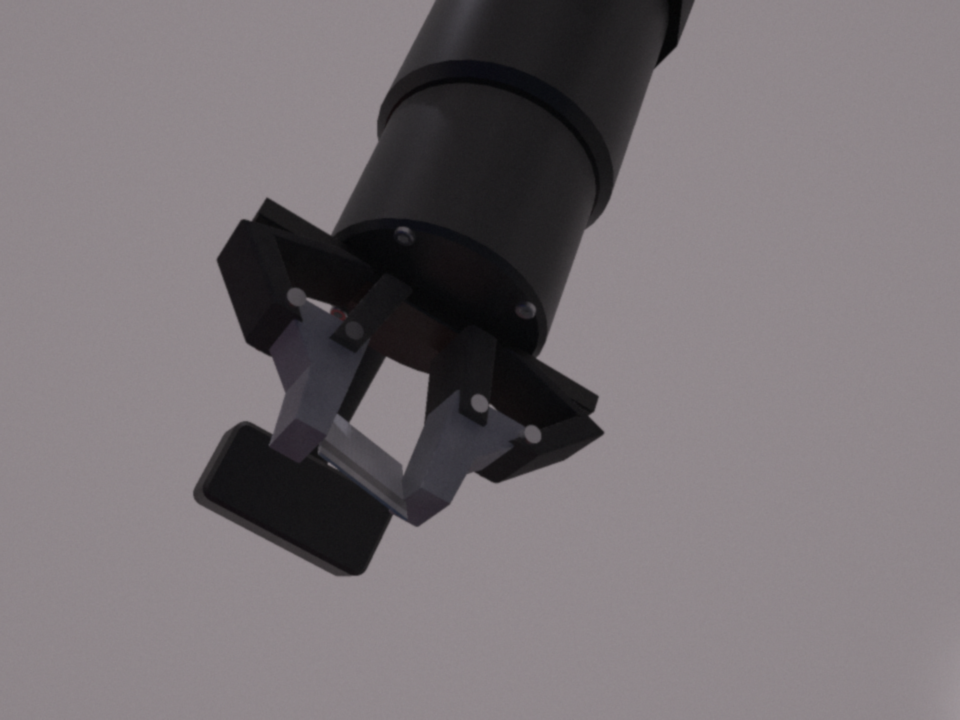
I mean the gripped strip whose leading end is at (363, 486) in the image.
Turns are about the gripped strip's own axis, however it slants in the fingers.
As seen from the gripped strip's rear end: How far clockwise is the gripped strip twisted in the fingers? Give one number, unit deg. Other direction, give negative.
-9
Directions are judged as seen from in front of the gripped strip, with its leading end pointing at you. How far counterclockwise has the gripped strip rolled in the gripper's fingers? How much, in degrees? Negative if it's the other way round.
-9
